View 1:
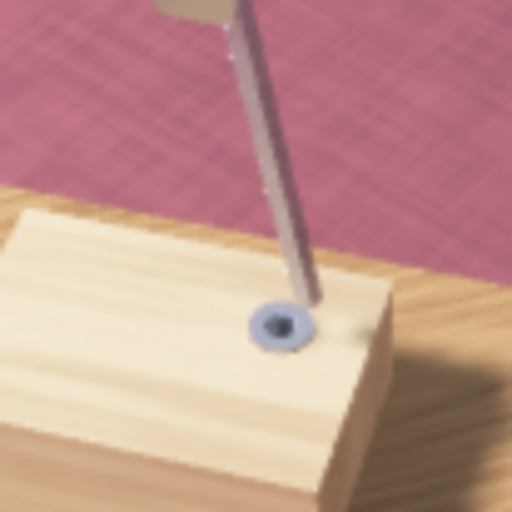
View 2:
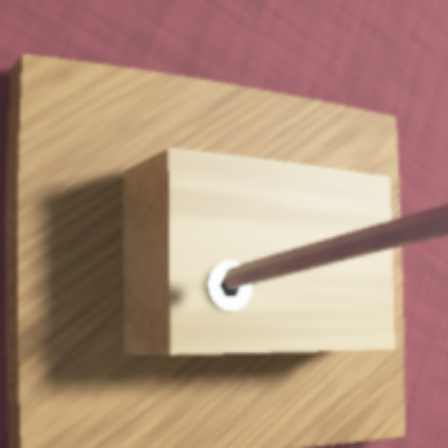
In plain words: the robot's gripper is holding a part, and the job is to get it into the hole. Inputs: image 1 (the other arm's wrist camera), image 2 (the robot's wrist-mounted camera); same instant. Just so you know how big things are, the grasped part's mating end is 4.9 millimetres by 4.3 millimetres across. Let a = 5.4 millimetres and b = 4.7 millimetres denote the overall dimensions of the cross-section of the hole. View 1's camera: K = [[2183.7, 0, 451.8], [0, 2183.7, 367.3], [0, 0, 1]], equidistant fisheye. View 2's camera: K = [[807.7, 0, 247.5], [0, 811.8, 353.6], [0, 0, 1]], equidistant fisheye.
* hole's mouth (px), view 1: [281, 325]
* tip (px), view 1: [308, 298]
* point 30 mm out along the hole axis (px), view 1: [276, 187]
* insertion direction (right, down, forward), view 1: [-0.03, 0.66, 0.75]
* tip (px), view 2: [231, 278]
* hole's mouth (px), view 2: [230, 285]
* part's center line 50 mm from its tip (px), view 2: [420, 226]
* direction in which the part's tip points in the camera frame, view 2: [-0.63, 0.10, 0.77]
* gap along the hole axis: 8.2 mm
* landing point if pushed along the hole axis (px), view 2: [211, 281]
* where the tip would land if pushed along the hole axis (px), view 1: [309, 334]

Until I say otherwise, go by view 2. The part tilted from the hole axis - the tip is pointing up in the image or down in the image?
down

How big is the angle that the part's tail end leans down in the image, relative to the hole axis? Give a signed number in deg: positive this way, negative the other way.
-5

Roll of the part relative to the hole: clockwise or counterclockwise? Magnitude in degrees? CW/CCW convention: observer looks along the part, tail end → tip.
Can't tell exactly from this view: probably between 18 degrees clockwise and 10 degrees counterclockwise. A closer look or another angle would help.

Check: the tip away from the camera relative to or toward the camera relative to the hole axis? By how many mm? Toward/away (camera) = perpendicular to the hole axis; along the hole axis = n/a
toward, 4.7 mm

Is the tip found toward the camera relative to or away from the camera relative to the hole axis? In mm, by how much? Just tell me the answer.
toward, 4.7 mm

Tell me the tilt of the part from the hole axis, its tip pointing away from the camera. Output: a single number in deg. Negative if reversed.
-8
